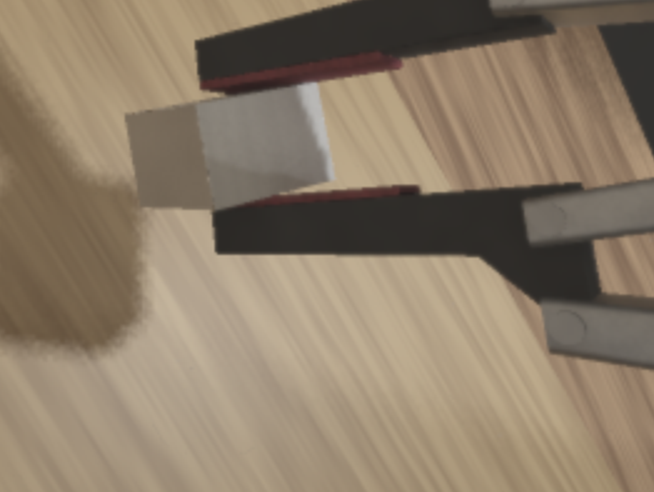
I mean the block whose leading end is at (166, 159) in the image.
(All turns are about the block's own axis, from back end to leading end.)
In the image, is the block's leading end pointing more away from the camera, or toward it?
Toward
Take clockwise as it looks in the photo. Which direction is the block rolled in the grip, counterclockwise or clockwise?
Clockwise
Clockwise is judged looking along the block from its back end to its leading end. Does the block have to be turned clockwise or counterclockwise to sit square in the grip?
Clockwise
